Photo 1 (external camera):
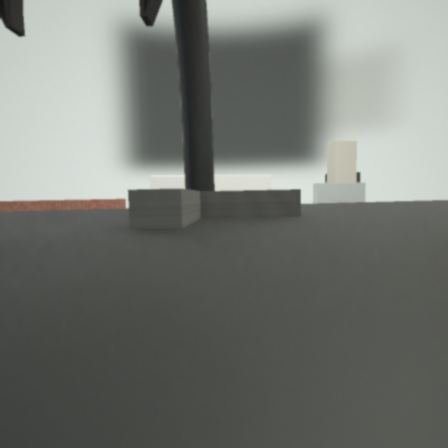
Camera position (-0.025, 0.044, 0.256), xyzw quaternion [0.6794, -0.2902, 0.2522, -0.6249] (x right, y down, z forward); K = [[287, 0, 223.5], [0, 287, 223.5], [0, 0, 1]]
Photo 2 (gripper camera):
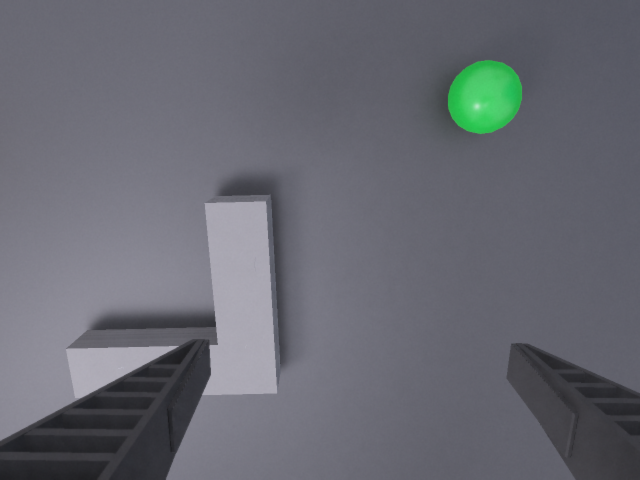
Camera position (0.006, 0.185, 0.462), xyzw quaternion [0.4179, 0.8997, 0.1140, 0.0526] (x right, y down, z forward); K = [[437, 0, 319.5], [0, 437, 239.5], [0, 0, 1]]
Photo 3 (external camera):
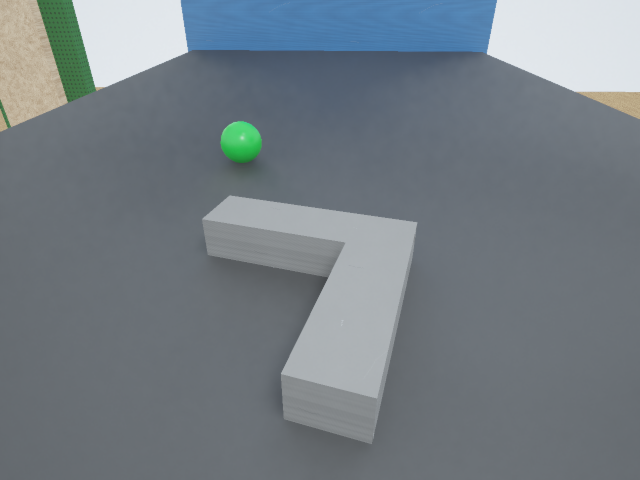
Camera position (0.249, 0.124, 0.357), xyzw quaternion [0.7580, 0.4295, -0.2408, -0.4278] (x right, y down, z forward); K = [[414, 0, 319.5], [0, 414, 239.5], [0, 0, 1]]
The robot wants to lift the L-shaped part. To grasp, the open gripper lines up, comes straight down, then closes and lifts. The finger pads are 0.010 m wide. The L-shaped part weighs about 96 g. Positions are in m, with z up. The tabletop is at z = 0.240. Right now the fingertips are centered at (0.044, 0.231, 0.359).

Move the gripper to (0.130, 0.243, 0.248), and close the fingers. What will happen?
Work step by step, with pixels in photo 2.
Open fingertips: (182, 375) and (324, 377)
Their height above the table: 0.008 m
Way in: a finger hits the L-shaped part at (175, 395).
Answer: A finger hits the L-shaped part on the way in.

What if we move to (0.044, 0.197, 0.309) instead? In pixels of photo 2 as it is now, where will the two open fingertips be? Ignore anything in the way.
(166, 230) and (383, 233)

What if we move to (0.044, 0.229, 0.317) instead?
(234, 293) and (455, 296)

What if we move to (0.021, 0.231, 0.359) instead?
(264, 294) and (574, 298)

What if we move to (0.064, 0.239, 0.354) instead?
(196, 412) and (470, 415)

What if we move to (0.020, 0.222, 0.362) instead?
(238, 272) and (562, 277)
